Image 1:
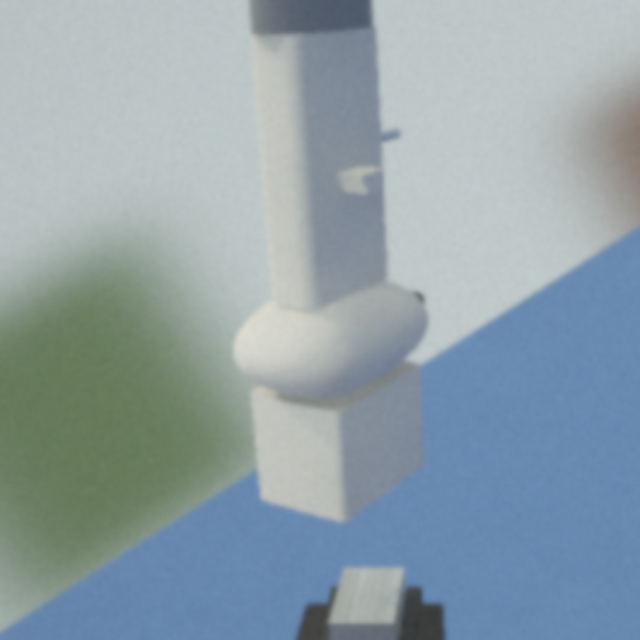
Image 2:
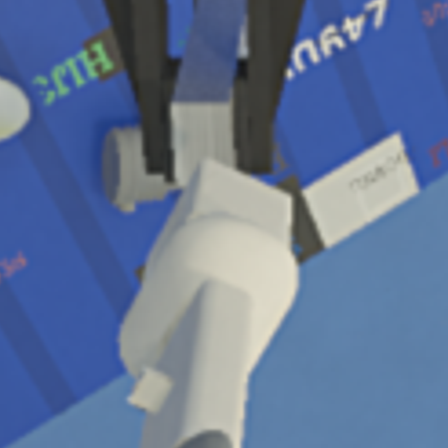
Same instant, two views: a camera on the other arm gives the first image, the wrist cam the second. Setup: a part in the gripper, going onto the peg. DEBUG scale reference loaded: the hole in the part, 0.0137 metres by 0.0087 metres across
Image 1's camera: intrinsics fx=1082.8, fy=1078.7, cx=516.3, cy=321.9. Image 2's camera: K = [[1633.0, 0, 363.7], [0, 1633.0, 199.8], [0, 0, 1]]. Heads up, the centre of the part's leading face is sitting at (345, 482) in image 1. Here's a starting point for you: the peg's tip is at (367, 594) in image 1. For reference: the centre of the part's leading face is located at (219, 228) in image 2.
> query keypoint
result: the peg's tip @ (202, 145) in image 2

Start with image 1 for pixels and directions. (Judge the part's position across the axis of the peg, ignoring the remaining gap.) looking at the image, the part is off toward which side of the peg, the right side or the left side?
the left side
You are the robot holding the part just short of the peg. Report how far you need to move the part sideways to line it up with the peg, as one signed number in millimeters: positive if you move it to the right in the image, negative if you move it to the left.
+2.2 mm
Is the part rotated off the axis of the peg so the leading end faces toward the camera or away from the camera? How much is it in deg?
0 degrees
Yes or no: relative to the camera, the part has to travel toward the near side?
Yes
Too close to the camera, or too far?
Too far.
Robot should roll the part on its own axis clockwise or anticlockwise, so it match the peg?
anticlockwise
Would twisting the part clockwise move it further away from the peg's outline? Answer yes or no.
Yes
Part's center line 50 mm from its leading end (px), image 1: (321, 115)
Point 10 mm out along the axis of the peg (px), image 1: (364, 529)
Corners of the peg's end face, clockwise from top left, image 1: (344, 567), (403, 567), (393, 623), (328, 623)
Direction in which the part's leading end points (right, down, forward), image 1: [0.01, 0.95, 0.32]
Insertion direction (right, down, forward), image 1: [0.00, 0.95, 0.32]
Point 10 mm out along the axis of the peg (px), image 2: (196, 177)
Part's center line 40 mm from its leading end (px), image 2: (195, 392)
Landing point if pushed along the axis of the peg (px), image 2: (226, 184)
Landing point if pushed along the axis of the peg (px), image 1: (350, 569)
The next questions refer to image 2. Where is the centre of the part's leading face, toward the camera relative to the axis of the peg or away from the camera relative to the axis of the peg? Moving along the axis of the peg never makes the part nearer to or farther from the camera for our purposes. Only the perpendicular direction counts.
Away
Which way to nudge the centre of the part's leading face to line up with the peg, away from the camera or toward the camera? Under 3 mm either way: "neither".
Toward
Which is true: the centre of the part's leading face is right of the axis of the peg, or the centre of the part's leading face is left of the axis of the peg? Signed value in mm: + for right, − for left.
+4.5
